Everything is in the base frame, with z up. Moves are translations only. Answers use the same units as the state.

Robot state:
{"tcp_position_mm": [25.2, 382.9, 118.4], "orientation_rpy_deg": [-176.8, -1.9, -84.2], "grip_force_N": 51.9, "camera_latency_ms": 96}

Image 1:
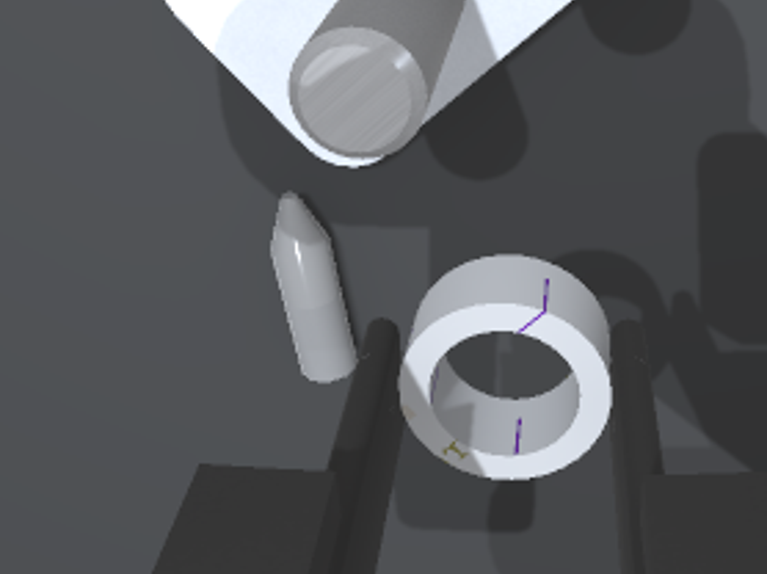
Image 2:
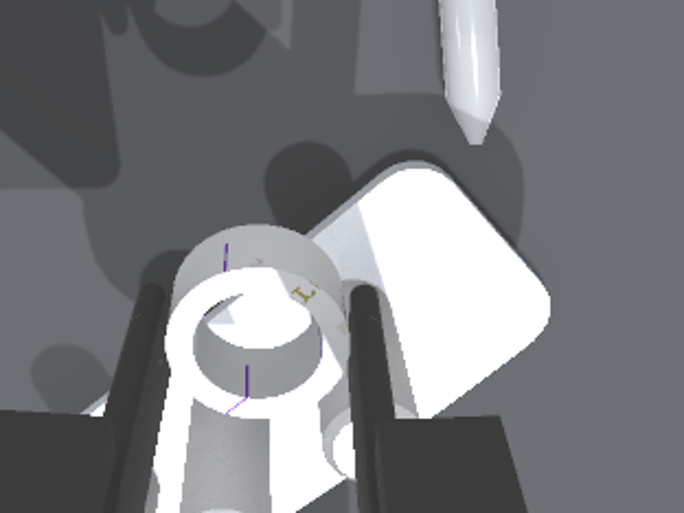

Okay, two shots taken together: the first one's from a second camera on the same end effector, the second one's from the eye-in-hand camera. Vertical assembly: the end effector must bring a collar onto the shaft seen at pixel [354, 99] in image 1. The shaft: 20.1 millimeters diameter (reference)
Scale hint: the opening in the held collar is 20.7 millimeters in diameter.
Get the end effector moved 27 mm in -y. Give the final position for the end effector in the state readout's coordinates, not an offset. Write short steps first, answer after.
Now at [25.2, 382.9, 118.4]
Move by [0.0, -27.0, 0.0]
x: 25.2 + 0.0 = 25.2
y: 382.9 - 27.0 = 355.9
z: 118.4 + 0.0 = 118.4
=> [25.2, 355.9, 118.4]
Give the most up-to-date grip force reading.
51.9 N
